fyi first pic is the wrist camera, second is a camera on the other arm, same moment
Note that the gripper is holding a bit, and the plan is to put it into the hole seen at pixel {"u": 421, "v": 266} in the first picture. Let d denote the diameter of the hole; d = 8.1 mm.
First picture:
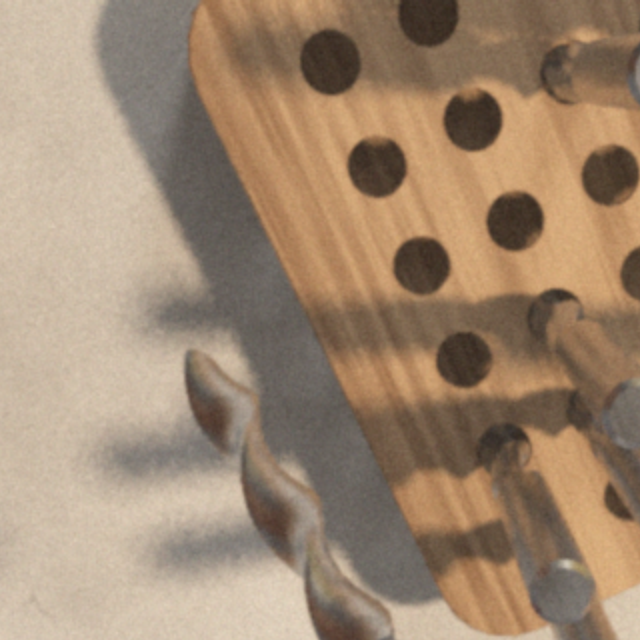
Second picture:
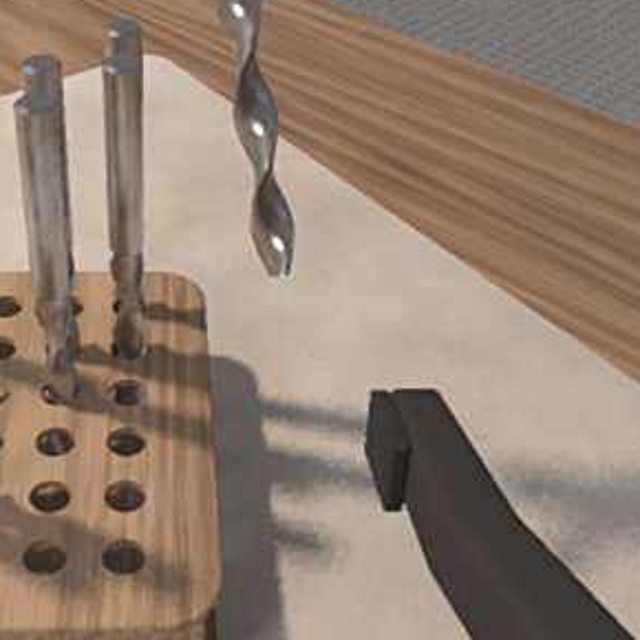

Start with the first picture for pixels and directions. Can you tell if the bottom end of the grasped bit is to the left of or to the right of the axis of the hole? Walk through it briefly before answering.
Leading end at (204, 370), hole at (421, 266)
Gap along the axis ≈ 45.7 mm
Pushed straight in, it lands at (233, 311)
Its miss has a component of 189.9 px to the left
Scale that way ≈ 7.28 px/mm
Offset = 189.9 / 7.28 = 26.1 mm
Answer: Left
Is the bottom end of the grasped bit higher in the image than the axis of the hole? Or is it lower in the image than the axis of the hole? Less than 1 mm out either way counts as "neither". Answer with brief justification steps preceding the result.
Leading end at (204, 370), hole at (421, 266)
Gap along the axis ≈ 45.7 mm
Pushed straight in, it lands at (233, 311)
Its miss has a component of 43.7 px toward the bottom of the picture
Scale that way ≈ 7.48 px/mm
Offset = 43.7 / 7.48 = 5.8 mm
Answer: Lower
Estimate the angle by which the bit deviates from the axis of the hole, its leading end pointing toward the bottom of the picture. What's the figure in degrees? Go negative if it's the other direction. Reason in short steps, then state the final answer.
Leading end at (204, 370)
30 mm back along its center line: (302, 537)
If it were straight, that would be at (176, 428)
The difference has a component of 123.8 px toward the bottom of the picture
At about 10.24 px/mm, that's 123.8 / 10.24 = 12.1 mm
Its tail end leans asin(12.1 / 30) = 24° that way, so its leading end points toward the top of the picture
Answer: -24
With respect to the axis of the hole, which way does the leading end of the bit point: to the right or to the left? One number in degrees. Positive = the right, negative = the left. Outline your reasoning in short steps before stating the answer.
Leading end at (204, 370)
30 mm back along its center line: (302, 537)
If it were straight, that would be at (176, 428)
The difference has a component of 115.3 px to the right
At about 10.5 px/mm, that's 115.3 / 10.5 = 11.0 mm
Its tail end leans asin(11.0 / 30) = 22° that way, so its leading end points to the left
Answer: -22
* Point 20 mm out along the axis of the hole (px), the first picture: (428, 284)
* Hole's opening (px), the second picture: (126, 441)
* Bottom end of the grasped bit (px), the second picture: (279, 274)
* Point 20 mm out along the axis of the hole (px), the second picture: (124, 367)
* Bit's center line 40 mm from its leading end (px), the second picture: (242, 25)
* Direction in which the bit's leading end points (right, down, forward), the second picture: [0.17, 0.97, 0.19]
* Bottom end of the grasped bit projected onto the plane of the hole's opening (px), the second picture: (260, 461)
